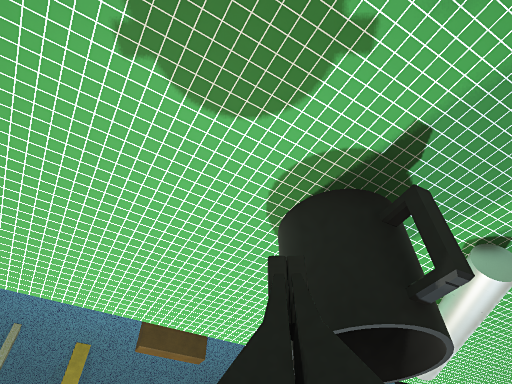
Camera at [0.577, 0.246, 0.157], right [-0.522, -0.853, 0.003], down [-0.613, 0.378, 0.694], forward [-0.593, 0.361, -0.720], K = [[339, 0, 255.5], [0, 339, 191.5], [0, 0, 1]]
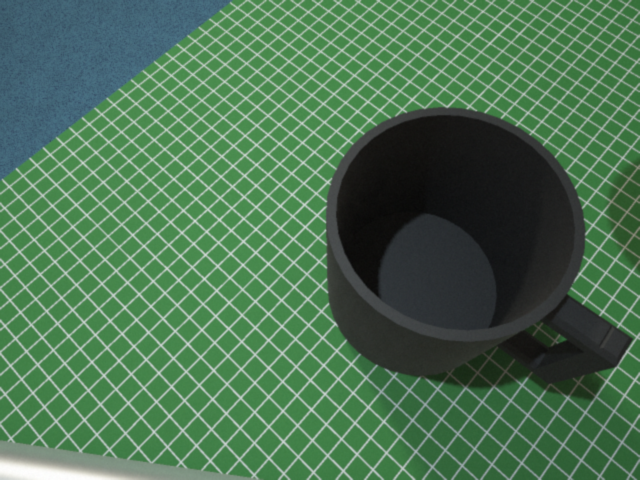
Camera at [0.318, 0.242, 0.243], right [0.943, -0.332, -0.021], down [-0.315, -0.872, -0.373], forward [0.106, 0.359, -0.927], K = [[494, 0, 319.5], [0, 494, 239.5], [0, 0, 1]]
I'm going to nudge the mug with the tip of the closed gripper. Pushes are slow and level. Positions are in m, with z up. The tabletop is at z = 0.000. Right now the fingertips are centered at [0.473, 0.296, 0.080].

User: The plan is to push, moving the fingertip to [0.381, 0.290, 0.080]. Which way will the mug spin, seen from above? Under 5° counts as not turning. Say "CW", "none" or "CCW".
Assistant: none

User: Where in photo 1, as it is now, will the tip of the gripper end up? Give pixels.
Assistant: [371, 342]

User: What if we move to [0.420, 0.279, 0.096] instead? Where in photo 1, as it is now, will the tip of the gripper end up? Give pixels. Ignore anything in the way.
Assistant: [377, 343]

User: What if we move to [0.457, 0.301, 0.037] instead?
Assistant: [284, 213]

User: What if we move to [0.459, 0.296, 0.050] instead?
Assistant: [294, 225]
